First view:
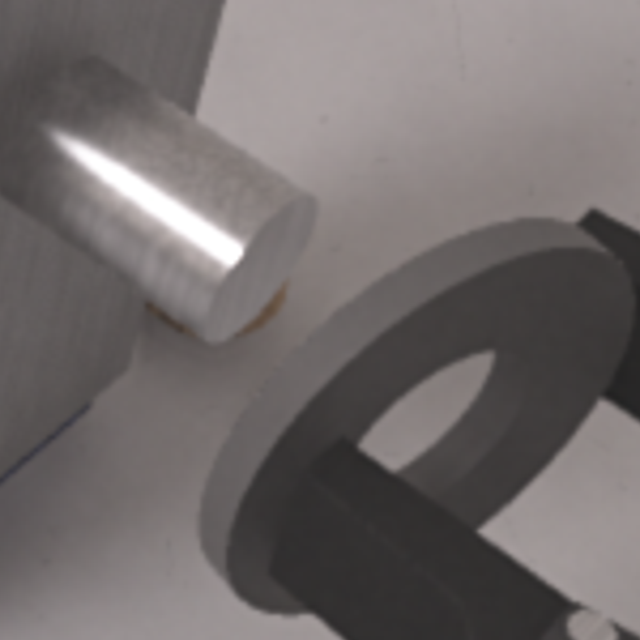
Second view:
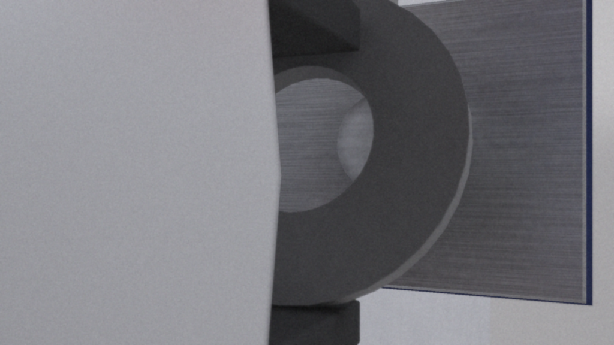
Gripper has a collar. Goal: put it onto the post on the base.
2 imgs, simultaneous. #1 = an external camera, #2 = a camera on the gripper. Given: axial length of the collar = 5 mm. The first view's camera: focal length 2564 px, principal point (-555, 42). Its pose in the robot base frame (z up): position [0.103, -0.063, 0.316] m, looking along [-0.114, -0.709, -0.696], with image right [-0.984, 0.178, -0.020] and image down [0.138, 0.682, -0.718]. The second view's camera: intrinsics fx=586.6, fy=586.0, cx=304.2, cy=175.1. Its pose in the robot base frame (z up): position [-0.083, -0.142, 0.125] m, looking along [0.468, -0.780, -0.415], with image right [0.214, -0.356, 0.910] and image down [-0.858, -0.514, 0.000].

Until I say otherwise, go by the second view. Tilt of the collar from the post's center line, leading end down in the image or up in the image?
Down
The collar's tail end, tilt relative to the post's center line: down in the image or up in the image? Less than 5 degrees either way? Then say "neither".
Up
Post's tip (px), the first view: (261, 269)
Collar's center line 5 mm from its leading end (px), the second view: (298, 137)
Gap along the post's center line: 19.7 mm
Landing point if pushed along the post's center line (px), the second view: (348, 150)
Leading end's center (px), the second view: (308, 146)
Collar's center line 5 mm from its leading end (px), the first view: (431, 438)
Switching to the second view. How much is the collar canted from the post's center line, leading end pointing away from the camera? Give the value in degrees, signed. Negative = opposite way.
0.4
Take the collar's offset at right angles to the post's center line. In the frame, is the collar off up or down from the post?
down
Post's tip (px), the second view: (384, 142)
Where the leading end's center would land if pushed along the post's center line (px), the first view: (255, 307)
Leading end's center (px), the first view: (401, 407)
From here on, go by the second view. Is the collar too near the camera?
No
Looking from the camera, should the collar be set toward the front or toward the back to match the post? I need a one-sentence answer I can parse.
It should be set toward the front.
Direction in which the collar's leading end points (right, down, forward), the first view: [-0.43, -0.59, 0.69]
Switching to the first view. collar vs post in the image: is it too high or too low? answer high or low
low
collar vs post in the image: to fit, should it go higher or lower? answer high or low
high
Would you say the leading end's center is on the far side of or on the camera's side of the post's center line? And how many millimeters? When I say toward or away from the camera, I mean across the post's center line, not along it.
Far side, 6.9 mm
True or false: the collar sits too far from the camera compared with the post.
True
